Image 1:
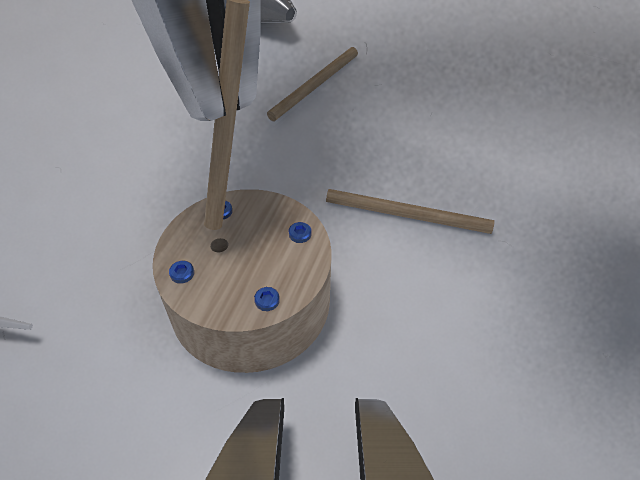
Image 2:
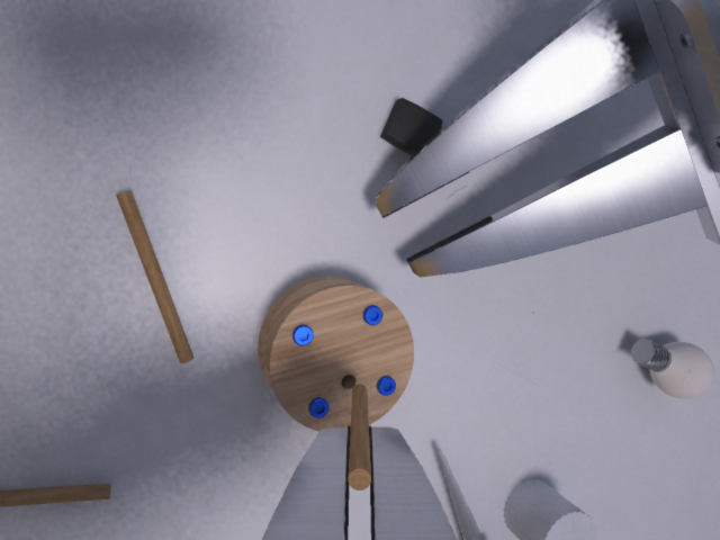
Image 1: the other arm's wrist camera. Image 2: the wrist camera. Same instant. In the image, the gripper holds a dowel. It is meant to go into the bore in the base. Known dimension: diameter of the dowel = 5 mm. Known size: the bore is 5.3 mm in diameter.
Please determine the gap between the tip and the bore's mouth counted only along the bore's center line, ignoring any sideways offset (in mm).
10.0 mm
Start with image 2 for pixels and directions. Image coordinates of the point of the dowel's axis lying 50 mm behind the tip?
[359, 458]
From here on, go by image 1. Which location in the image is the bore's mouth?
[219, 245]
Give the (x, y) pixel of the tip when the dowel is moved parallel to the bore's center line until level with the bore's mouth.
[218, 246]
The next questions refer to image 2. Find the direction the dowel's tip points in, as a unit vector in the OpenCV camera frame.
[0.00, -0.10, 0.99]
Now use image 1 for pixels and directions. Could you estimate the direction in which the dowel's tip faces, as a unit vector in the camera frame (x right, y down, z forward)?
[-0.20, 0.80, 0.57]
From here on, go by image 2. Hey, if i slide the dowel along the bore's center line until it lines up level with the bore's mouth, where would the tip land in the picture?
[350, 381]
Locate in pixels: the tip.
[359, 391]
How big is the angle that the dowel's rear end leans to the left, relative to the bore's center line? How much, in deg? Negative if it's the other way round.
+19
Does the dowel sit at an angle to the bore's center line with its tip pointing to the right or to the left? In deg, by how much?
Right, 19 degrees
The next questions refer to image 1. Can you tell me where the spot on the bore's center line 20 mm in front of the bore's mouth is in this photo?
[209, 198]
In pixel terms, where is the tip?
[213, 224]
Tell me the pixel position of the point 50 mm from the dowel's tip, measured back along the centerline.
[233, 47]
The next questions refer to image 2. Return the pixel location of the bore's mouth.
[348, 382]
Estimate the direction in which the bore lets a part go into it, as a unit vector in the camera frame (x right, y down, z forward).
[-0.33, -0.12, 0.94]
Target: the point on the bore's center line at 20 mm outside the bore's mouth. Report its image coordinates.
[368, 402]
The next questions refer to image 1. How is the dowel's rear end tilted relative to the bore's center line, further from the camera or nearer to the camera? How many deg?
Further, 12 degrees
